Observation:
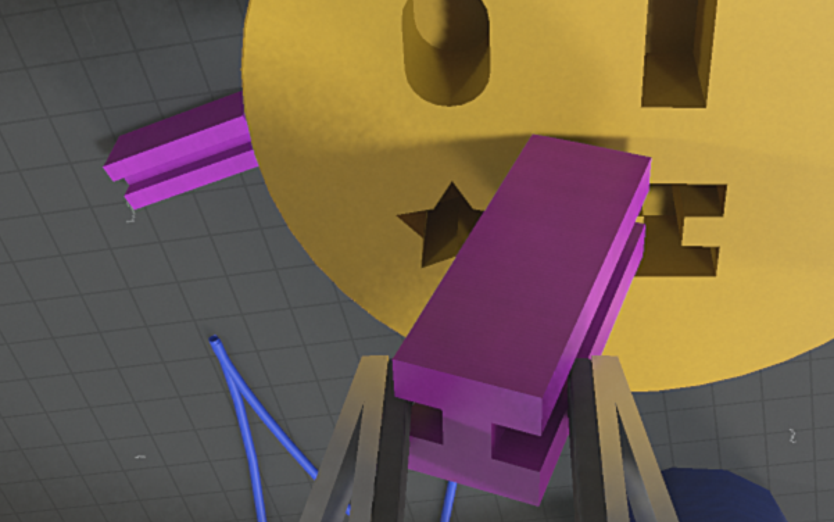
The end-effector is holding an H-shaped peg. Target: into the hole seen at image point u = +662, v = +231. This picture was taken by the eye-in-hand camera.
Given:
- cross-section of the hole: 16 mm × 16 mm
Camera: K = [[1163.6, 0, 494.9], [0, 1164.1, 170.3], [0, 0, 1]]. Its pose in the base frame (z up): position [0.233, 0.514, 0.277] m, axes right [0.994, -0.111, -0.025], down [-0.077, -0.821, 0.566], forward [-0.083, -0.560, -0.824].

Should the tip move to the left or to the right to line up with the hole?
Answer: right

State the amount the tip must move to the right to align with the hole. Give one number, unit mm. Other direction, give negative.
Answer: 9

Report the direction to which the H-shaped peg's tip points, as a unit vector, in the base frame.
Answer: [0.32, -0.03, -0.95]

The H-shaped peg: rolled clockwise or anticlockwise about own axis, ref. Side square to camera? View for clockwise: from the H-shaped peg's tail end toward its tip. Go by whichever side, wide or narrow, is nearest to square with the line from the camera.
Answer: anticlockwise

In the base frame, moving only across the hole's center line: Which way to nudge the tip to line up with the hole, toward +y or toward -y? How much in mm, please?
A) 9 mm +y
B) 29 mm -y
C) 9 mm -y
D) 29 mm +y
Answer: C

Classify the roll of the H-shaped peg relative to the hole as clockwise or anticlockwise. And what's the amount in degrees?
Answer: clockwise, 1°

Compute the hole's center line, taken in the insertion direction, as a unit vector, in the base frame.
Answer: [0.00, 0.00, -1.00]

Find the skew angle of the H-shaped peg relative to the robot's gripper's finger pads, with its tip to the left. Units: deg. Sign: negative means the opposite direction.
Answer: -20

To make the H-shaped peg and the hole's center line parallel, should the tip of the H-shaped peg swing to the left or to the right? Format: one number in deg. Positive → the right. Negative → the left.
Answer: -18

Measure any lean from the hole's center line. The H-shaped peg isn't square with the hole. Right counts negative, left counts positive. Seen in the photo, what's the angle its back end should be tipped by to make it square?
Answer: -18°

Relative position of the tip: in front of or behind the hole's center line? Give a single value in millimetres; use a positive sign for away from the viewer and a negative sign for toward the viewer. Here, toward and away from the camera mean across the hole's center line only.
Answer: -9

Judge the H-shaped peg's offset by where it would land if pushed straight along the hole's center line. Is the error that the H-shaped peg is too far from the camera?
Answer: No

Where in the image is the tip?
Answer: (588, 195)

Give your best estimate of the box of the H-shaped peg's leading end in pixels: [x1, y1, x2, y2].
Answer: [530, 133, 650, 255]

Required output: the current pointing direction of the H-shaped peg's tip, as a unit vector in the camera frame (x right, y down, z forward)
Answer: [0.34, -0.53, 0.77]

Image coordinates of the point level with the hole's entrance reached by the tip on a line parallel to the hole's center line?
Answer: (587, 183)

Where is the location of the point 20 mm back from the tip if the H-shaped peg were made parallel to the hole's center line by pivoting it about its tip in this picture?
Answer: (595, 295)
